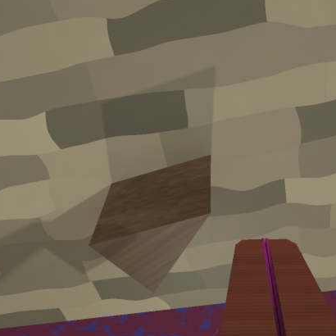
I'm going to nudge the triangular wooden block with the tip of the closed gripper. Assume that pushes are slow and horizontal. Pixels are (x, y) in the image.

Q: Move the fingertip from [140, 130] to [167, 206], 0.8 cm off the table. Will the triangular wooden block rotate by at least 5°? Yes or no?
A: Yes
